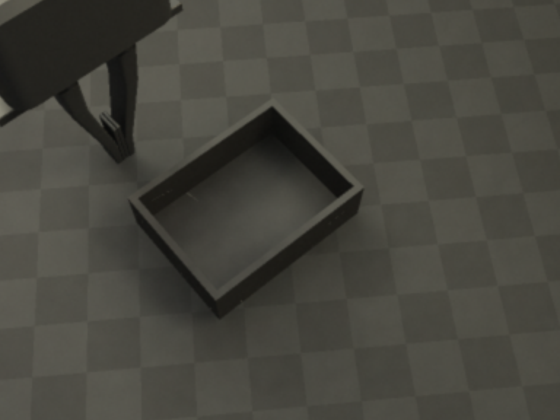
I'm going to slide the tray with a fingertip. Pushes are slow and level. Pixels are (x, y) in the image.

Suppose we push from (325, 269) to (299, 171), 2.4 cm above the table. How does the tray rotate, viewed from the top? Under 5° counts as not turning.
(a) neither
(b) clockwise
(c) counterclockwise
c
